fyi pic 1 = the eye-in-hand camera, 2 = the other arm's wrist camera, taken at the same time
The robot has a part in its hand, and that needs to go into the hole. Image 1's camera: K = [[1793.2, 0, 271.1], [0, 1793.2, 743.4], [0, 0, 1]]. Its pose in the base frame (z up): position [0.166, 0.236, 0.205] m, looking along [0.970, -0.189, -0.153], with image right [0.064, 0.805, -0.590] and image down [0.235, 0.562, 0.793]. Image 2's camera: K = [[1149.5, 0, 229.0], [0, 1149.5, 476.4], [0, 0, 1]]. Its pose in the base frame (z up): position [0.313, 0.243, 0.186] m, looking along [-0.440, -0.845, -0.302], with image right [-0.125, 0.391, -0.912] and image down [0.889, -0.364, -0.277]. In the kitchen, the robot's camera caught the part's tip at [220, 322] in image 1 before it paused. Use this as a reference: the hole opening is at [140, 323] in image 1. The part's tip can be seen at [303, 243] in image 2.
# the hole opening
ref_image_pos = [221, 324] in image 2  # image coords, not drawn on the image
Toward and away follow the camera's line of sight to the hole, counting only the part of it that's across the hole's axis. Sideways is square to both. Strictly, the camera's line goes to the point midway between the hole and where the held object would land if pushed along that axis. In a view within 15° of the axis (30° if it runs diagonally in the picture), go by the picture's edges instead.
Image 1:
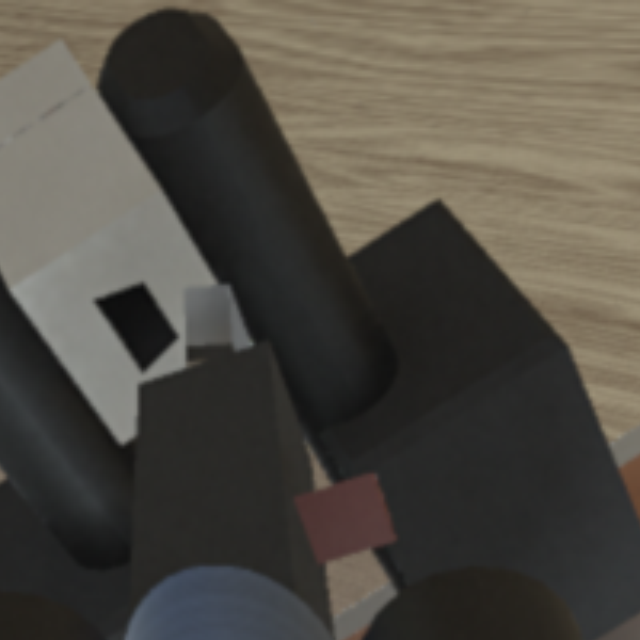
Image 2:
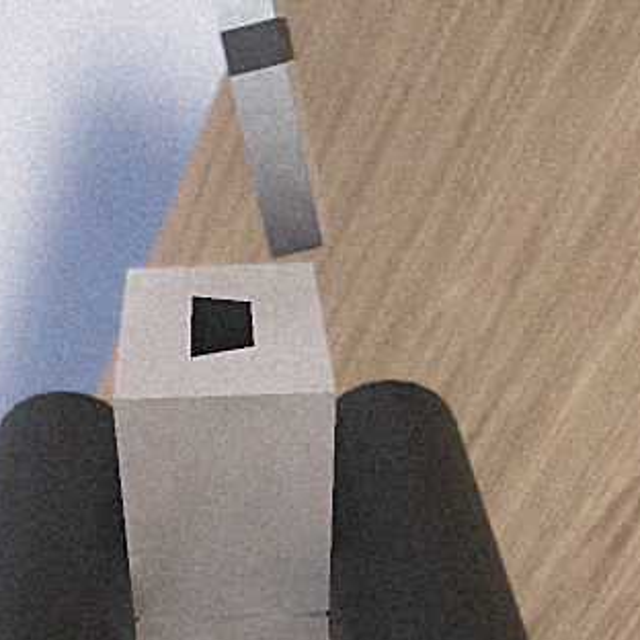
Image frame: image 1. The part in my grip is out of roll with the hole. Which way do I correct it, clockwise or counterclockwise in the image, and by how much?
Counterclockwise, by 9°.
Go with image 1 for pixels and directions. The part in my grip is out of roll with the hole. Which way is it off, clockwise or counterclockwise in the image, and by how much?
Clockwise, by 9°.
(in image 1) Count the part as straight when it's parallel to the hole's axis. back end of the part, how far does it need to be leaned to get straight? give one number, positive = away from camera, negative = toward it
+16°
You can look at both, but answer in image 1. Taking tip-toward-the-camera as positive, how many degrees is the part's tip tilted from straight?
-16 degrees
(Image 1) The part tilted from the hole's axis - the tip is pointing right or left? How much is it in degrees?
Right, 12°
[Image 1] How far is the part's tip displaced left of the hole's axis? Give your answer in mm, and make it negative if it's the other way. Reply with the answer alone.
-5
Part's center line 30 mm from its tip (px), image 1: [233, 556]
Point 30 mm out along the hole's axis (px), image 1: [299, 597]
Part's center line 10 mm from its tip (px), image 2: [261, 55]
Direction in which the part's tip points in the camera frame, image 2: [0.24, 0.91, 0.33]
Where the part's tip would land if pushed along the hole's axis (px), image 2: [302, 320]
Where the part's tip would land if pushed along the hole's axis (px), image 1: [197, 285]
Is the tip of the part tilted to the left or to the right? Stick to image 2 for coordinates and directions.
The tip is tilted to the right.
